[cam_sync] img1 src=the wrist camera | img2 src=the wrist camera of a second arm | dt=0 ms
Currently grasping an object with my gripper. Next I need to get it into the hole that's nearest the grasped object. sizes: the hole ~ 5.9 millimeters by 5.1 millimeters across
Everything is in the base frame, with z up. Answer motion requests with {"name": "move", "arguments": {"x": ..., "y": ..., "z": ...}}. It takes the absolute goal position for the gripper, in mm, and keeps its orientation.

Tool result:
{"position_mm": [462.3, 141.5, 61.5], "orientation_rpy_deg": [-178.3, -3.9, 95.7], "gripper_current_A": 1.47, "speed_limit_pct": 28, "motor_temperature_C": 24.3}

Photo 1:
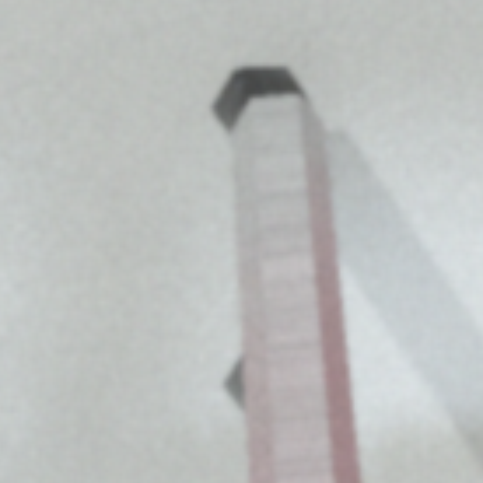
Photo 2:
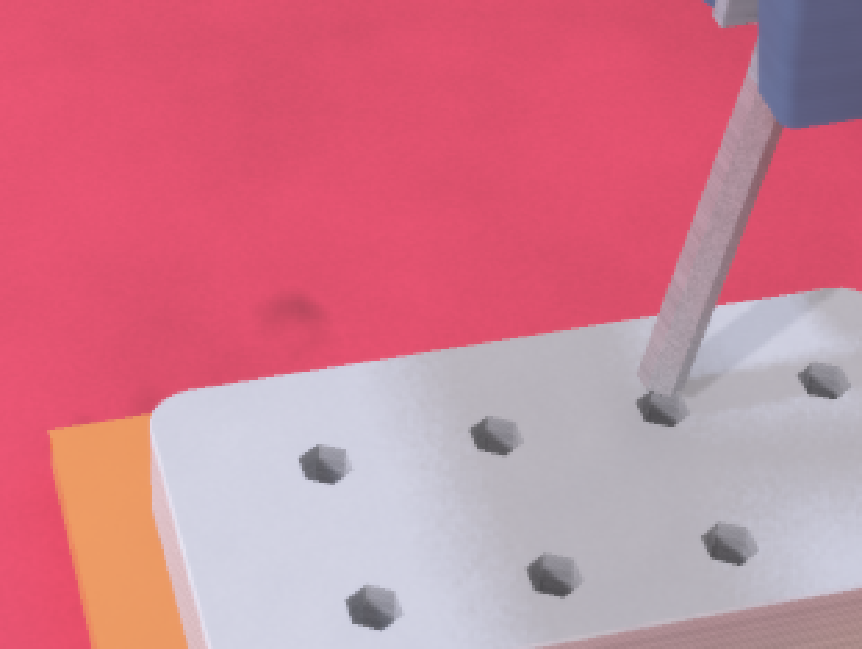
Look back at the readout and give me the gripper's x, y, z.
[462.3, 141.5, 61.5]
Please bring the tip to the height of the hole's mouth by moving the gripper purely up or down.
{"name": "move", "arguments": {"x": 462.3, "y": 141.5, "z": 58.7}}
